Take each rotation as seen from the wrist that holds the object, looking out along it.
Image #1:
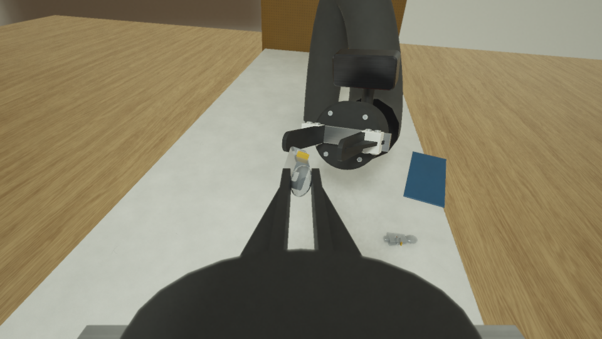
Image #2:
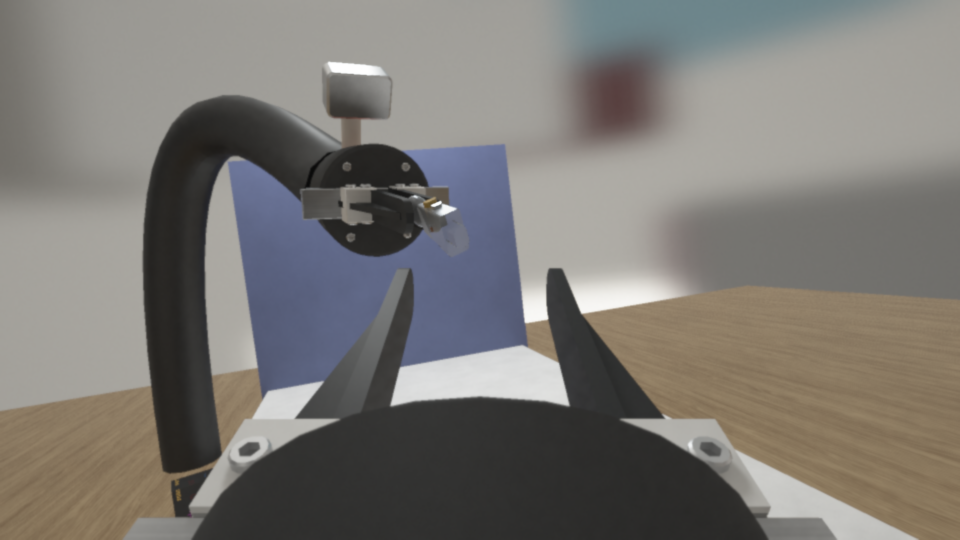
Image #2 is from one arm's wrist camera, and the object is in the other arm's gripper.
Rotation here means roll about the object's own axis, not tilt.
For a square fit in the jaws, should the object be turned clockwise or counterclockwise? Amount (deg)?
19° counterclockwise
